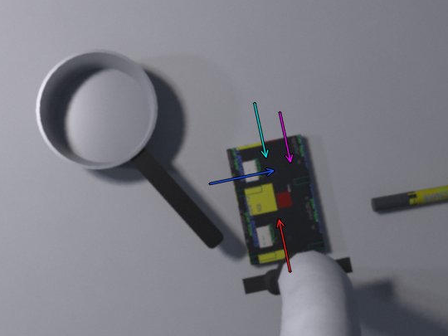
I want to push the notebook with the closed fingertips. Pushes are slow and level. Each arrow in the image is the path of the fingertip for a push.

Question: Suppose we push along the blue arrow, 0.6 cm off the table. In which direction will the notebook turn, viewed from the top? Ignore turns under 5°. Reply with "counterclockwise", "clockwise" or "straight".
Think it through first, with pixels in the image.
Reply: The push goes from (209, 183) to (273, 170).
In the image, it goes mostly right.
The center of mass is at (275, 199).
The push's line passes above the center of mass.
Pushing right, above the center of mass, turns it clockwise.
Answer: clockwise
